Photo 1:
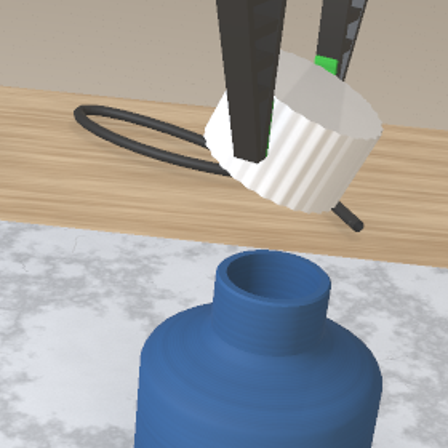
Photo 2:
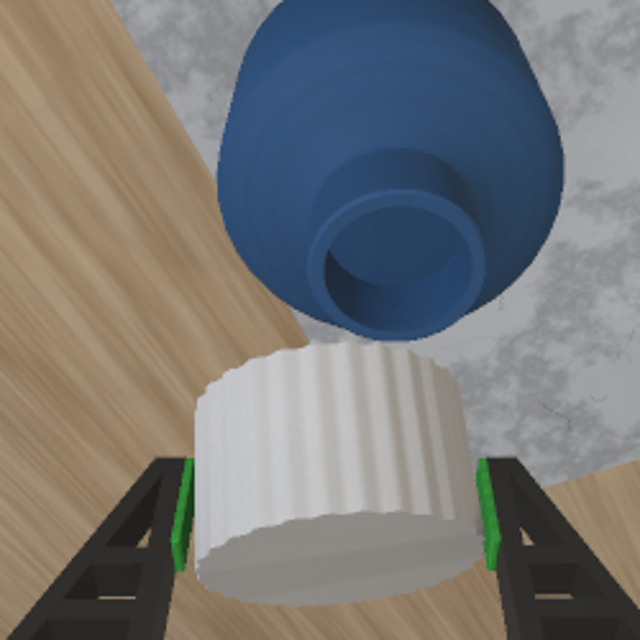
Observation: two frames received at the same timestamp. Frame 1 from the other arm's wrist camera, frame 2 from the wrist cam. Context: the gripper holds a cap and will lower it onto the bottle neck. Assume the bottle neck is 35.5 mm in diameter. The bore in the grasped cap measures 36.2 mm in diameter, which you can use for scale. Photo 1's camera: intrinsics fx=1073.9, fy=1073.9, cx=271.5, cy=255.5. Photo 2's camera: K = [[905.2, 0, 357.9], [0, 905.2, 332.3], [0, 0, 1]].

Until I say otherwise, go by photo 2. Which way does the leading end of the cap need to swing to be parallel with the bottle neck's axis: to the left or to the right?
right
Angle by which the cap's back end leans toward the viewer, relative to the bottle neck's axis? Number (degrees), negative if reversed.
-22
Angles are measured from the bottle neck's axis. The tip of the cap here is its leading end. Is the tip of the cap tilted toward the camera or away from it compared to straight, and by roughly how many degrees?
Toward the camera, 22°
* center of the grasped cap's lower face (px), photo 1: (271, 165)
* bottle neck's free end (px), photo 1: (274, 275)
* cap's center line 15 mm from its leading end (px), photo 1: (297, 121)
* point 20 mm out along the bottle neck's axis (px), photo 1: (281, 216)
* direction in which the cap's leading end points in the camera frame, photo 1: [-0.47, 0.75, 0.46]
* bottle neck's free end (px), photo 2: (398, 272)
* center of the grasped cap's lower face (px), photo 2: (328, 411)
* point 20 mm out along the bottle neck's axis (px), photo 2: (404, 333)
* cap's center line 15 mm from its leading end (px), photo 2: (336, 500)
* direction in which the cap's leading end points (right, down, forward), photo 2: [-0.10, -0.85, 0.52]
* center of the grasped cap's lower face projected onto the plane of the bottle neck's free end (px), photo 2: (330, 272)
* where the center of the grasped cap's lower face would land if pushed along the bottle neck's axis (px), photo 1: (255, 292)
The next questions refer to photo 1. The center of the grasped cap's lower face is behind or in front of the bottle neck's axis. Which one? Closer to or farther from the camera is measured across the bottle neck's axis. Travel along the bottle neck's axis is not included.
in front
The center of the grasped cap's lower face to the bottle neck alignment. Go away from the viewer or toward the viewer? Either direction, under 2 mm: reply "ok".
away
